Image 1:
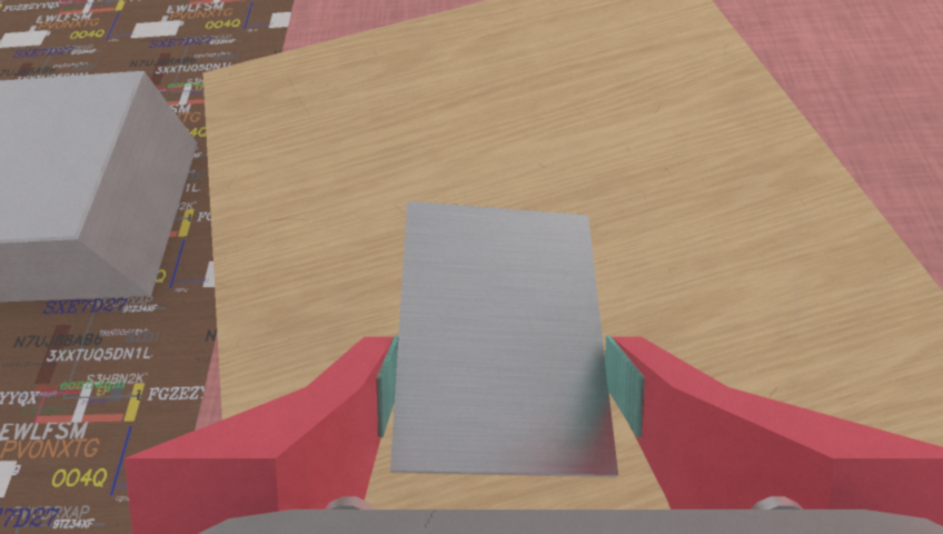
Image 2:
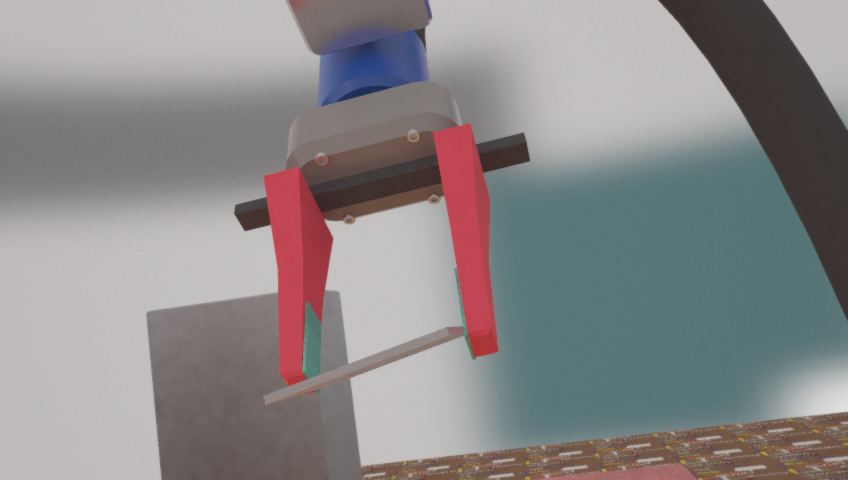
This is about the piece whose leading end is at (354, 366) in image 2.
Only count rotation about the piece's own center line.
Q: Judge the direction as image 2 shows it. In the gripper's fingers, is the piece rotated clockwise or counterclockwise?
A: Counterclockwise

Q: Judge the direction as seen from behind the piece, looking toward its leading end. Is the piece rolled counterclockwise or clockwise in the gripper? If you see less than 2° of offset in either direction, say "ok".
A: Clockwise

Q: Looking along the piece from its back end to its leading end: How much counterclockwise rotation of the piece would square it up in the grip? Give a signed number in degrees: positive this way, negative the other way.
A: 8

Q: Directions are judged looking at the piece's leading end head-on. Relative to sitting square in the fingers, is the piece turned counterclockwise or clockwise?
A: Counterclockwise
